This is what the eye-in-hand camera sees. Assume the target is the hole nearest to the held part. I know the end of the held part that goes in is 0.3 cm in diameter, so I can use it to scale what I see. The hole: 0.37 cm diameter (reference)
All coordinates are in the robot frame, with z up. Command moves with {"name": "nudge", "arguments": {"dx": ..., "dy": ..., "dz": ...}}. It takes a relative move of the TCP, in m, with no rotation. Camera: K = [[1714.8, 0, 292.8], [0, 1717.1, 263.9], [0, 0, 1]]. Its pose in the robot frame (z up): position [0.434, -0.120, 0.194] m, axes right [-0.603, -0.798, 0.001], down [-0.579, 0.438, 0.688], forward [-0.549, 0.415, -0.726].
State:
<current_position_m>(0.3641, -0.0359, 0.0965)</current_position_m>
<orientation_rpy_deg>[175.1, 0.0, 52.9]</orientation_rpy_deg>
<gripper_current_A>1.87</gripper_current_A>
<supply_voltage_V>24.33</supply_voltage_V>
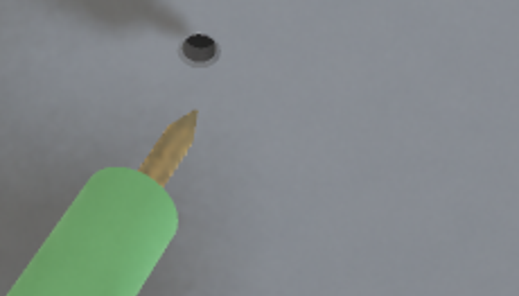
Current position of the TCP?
(0.3641, -0.0359, 0.0965)
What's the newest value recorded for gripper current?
1.87 A
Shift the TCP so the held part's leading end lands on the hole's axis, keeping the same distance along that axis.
{"name": "nudge", "arguments": {"dx": 0.0002, "dy": 0.0000, "dz": 0.0000}}
